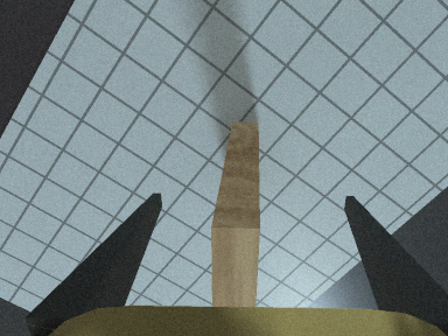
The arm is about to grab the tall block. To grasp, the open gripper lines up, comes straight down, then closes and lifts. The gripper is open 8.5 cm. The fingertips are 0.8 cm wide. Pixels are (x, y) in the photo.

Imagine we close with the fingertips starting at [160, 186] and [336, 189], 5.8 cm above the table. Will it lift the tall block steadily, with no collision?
Yes.
